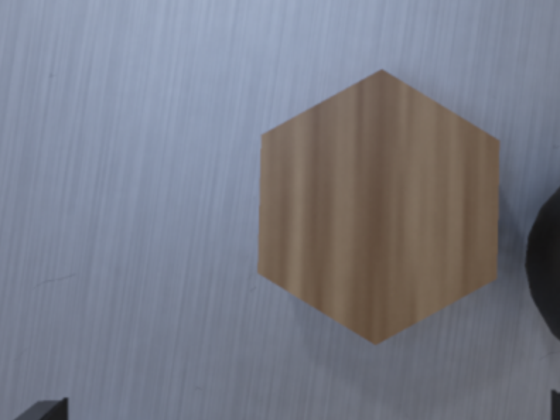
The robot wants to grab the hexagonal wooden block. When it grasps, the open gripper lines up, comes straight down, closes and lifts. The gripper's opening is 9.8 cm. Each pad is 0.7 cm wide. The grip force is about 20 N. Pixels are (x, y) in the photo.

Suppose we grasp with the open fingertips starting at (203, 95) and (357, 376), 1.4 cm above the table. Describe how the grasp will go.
It slips out as the fingers close.
